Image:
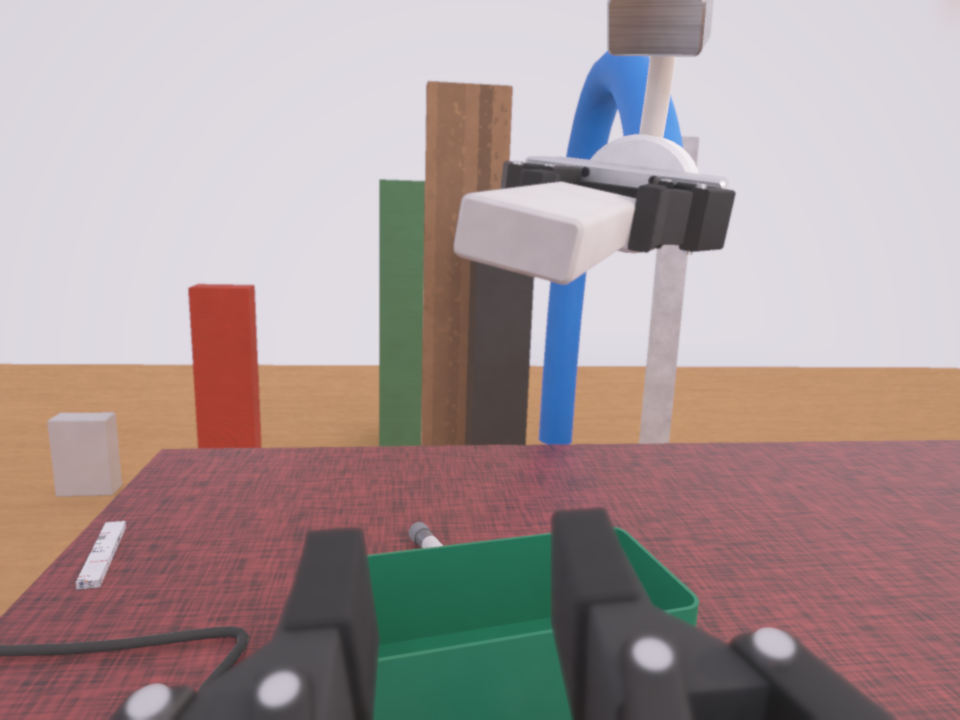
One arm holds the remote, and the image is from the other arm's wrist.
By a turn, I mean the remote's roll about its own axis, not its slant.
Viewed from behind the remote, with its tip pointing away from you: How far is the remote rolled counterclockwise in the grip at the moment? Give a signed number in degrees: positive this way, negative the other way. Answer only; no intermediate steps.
+5
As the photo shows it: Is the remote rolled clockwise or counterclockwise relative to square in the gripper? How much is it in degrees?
5° clockwise
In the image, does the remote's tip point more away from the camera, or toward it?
Toward
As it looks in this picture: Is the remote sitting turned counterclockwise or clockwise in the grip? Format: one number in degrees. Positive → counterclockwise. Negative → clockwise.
-5
